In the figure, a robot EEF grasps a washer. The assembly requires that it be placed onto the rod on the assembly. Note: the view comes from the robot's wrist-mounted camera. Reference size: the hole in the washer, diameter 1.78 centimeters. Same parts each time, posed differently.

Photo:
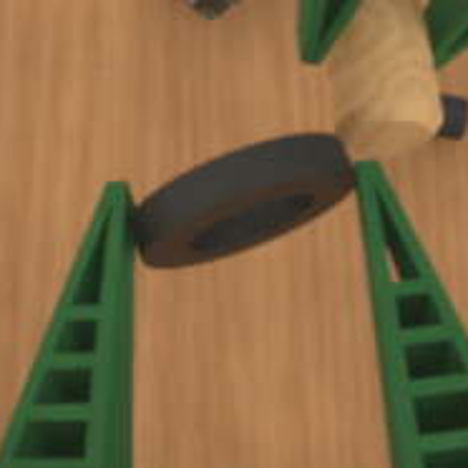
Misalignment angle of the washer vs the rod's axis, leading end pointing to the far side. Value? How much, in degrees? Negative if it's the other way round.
-8
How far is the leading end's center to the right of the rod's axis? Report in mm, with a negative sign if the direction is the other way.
-21.1
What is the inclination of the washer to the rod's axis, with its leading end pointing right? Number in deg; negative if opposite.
-17
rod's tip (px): (390, 139)
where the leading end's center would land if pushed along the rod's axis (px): (234, 152)

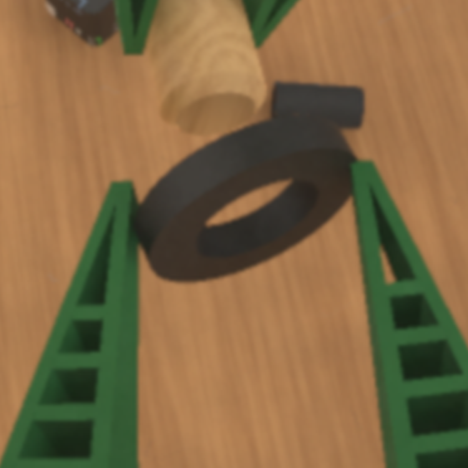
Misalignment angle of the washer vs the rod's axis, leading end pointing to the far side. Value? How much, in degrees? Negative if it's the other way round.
1
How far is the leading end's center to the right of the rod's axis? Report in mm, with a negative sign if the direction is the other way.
0.8
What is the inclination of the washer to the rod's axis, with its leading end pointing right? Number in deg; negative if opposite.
-12
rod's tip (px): (216, 114)
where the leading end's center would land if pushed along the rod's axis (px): (222, 116)
